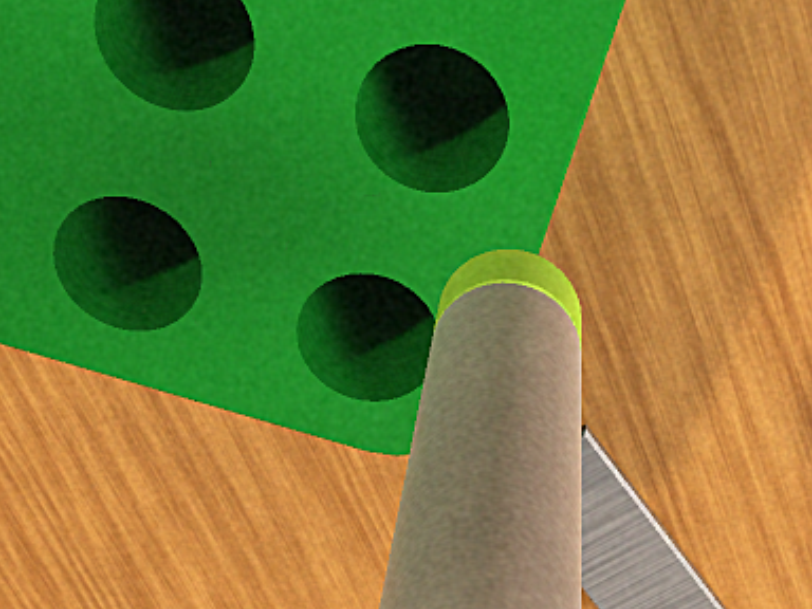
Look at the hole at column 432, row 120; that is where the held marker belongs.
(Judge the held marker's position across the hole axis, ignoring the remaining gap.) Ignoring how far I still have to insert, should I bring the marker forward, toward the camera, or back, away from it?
I should bring it forward.
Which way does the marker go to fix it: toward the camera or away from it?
Toward the camera, 7 mm.
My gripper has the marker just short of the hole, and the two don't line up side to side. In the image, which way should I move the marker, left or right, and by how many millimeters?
Left, 12 mm
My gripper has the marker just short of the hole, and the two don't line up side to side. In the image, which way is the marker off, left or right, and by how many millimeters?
Right, 12 mm
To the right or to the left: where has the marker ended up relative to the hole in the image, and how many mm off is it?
To the right, 12 mm
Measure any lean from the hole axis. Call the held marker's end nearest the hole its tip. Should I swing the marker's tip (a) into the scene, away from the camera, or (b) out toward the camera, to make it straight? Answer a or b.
b
